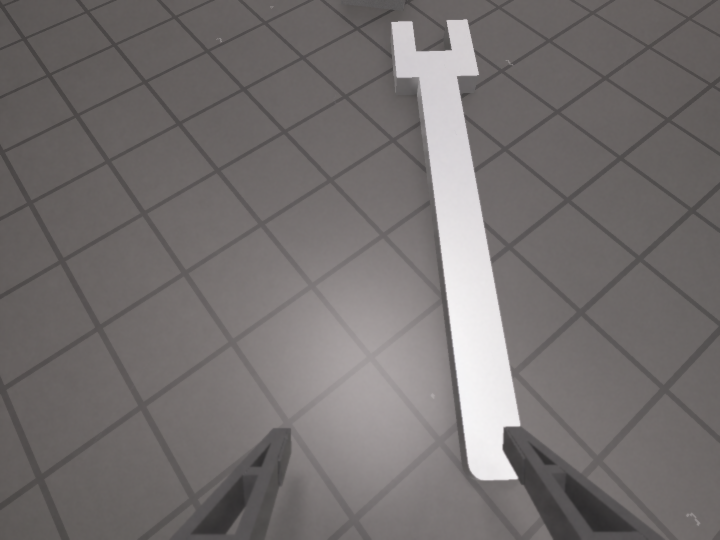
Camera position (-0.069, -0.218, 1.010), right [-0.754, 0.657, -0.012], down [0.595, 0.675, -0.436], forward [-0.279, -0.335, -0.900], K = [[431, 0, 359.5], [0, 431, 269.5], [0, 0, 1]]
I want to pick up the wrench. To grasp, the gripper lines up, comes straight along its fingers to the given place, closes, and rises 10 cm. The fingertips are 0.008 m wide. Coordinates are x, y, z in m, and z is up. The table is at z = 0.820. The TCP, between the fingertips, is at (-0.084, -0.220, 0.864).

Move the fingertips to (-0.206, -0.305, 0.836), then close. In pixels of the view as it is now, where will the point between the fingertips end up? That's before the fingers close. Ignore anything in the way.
(451, 146)

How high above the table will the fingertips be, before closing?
0.016 m

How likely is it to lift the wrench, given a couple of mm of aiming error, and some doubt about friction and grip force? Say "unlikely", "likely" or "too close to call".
unlikely

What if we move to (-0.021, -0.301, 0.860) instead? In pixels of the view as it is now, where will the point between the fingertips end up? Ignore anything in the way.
(105, 378)

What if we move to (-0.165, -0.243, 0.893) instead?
(536, 201)

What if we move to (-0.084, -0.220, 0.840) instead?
(393, 445)

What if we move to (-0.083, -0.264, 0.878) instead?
(302, 327)
